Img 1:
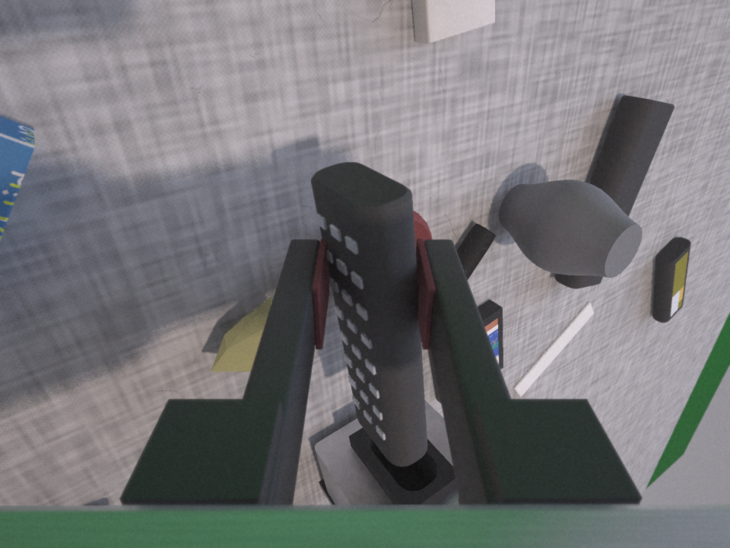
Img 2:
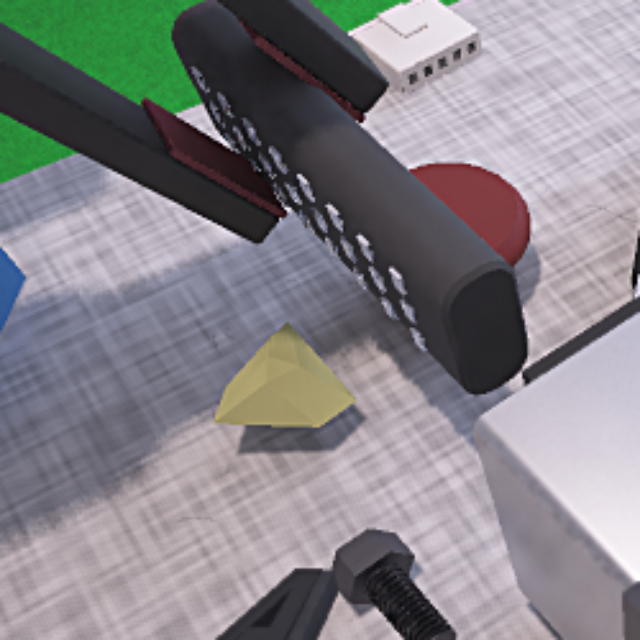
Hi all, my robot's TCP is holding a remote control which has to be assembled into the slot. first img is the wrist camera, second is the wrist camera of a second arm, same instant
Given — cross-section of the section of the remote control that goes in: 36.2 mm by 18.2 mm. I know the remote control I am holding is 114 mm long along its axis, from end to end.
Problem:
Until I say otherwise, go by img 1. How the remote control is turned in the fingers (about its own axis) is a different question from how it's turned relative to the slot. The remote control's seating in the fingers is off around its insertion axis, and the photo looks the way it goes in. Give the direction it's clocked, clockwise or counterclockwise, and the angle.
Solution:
counterclockwise, 32°

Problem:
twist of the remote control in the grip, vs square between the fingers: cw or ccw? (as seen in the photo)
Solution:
ccw

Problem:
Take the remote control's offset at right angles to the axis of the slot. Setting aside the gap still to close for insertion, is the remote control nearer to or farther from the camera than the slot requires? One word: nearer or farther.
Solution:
nearer

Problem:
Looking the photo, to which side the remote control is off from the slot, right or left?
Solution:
Left

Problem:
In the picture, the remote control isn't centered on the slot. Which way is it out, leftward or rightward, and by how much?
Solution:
Leftward, 3.4 mm

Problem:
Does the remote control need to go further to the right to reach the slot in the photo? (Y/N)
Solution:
Y
